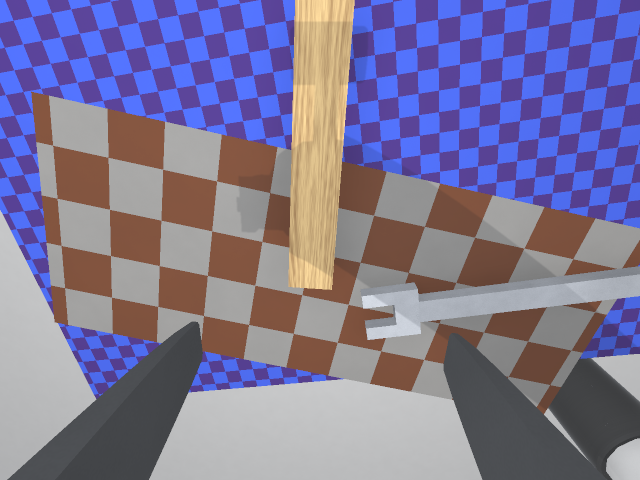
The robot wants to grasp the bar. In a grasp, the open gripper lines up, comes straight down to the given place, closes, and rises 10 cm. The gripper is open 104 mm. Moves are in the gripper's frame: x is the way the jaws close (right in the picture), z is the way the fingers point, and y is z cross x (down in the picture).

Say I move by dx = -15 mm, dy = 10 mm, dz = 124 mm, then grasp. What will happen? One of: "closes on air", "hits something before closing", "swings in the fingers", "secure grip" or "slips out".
closes on air
